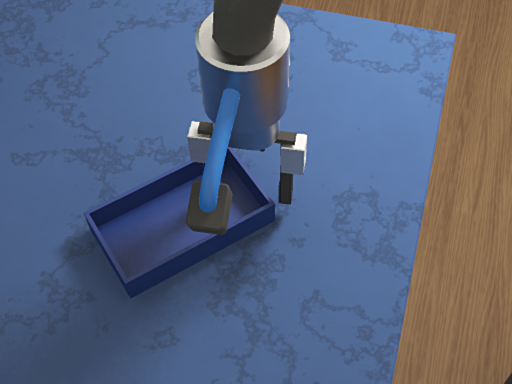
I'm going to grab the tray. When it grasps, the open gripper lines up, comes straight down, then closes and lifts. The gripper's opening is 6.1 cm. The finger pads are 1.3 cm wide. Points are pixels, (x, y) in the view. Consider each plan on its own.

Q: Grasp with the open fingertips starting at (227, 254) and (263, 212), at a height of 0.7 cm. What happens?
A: A finger hits the tray on the way in.

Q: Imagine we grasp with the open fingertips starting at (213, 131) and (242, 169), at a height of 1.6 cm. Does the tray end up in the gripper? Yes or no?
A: No

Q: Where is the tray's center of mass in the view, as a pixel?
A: (181, 219)

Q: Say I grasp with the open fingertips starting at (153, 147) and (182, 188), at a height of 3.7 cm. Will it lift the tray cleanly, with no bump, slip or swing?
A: No.

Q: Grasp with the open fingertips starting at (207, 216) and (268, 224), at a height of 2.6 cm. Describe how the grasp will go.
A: It's held firmly, and lifts cleanly.

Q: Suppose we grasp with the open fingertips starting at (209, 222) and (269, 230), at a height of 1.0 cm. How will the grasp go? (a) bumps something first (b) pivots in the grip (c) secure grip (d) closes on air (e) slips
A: c

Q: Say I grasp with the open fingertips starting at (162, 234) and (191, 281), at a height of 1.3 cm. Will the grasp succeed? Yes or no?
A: Yes

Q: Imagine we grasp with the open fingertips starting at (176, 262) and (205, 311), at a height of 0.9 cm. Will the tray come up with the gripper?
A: Yes

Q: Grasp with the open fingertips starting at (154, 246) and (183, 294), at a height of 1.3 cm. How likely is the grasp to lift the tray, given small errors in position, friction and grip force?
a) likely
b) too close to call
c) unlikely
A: a

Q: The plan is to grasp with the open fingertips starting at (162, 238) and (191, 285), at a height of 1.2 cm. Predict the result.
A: It's held firmly, and lifts cleanly.
